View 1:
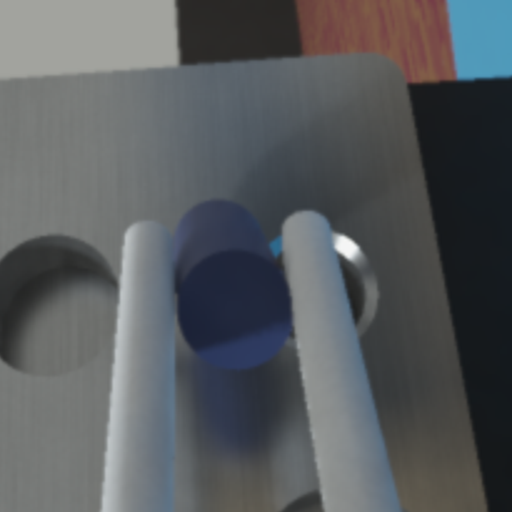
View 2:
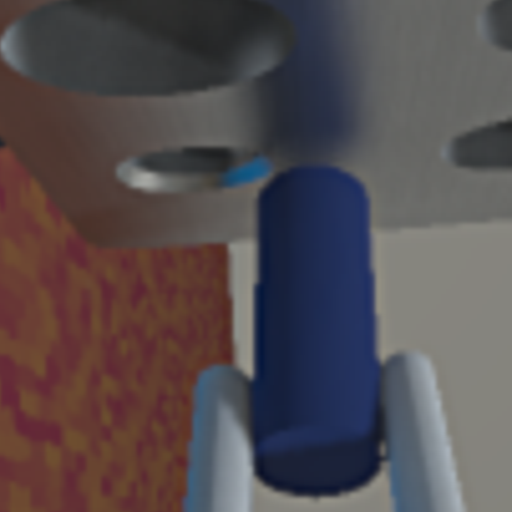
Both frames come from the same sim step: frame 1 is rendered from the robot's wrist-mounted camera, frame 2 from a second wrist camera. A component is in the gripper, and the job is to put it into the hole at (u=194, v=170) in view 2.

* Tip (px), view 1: (218, 245)
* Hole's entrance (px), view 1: (314, 288)
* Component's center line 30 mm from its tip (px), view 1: (231, 295)
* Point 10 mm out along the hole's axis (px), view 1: (317, 267)
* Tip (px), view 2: (312, 204)
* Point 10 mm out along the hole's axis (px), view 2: (198, 255)
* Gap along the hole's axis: 0.4 cm
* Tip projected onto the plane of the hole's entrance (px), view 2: (310, 176)
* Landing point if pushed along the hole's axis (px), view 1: (219, 253)
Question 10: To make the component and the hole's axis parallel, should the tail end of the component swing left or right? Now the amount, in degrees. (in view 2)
Right, 4°
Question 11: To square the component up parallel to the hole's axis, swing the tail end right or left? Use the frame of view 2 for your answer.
Right
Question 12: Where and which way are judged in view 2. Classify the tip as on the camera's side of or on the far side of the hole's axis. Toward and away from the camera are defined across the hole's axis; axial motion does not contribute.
Far side
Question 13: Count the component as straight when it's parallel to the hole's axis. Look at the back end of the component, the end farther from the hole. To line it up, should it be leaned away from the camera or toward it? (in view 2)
Away
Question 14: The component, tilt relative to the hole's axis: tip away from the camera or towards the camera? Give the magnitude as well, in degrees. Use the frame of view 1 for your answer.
Away, 30°
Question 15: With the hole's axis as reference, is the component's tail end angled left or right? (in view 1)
Right
